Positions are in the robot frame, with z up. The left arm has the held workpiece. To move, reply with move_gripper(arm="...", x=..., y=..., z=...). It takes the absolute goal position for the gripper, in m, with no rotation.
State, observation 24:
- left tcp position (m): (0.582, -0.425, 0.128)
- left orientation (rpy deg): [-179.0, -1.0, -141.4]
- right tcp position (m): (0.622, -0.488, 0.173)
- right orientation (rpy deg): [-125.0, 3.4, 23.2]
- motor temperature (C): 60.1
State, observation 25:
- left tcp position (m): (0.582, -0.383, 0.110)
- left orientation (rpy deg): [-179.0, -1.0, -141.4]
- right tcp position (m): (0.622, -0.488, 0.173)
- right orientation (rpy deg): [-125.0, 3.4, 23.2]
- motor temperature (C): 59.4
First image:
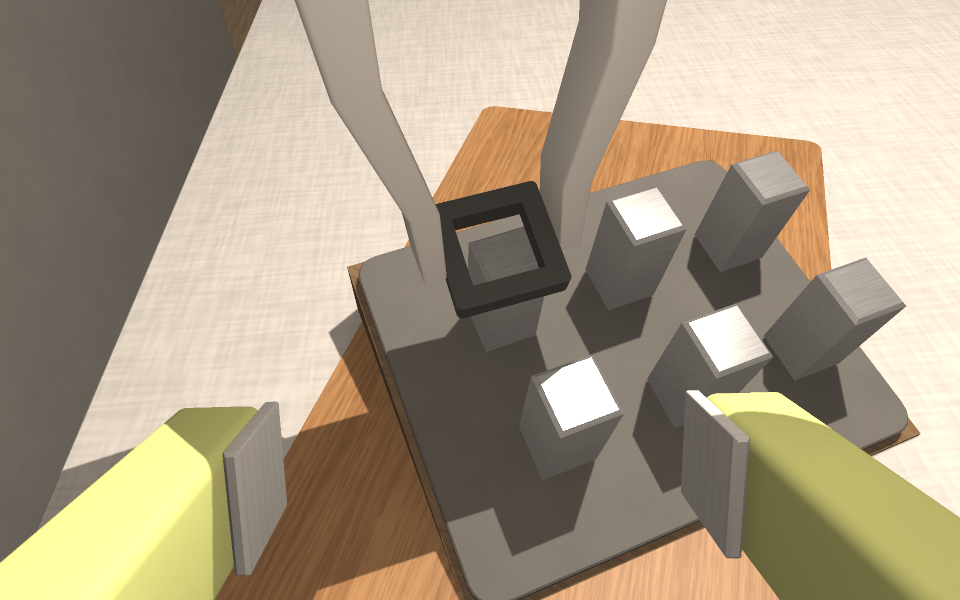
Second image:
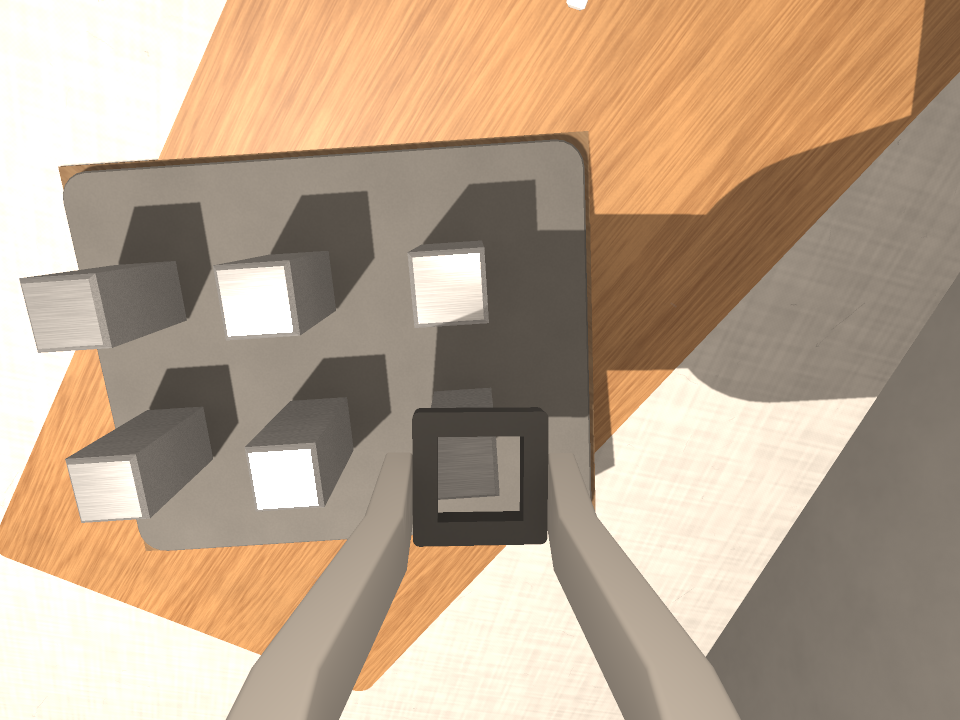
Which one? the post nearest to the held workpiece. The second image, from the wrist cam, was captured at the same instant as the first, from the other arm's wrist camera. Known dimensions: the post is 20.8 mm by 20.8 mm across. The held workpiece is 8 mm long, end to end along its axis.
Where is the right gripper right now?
(0.622, -0.488, 0.173)
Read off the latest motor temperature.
59.4 C
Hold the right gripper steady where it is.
move_gripper(arm="right", x=0.622, y=-0.488, z=0.173)
